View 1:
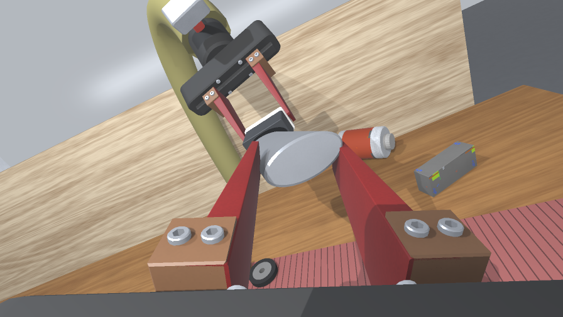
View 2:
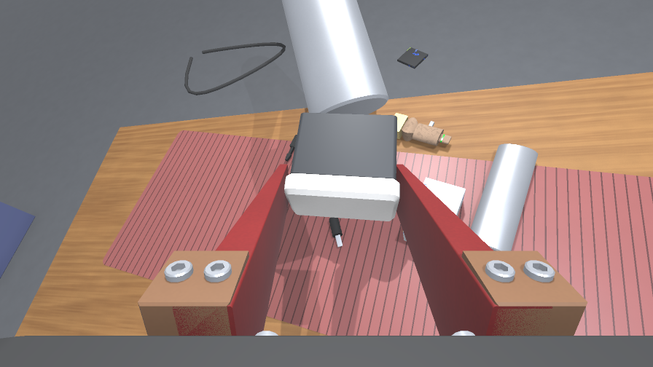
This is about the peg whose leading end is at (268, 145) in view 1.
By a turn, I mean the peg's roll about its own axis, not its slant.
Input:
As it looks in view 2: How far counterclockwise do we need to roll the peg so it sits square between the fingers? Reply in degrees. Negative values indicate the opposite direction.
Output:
+25
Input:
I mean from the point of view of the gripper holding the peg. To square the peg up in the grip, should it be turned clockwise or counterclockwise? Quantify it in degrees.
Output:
25° clockwise
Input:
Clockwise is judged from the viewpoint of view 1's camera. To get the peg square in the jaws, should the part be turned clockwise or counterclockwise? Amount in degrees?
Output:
25° clockwise
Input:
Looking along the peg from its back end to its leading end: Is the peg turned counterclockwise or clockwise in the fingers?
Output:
Counterclockwise
